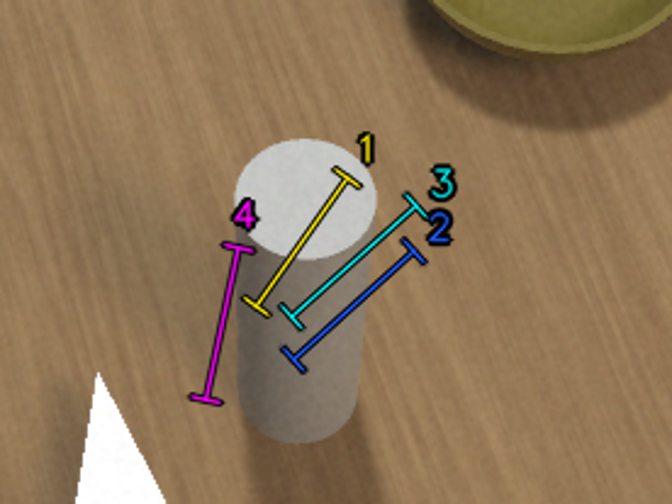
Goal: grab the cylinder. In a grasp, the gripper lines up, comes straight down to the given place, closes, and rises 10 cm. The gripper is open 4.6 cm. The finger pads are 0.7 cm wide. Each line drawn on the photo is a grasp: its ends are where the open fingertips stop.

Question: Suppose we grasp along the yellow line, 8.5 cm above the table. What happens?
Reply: It's held firmly, and lifts cleanly.
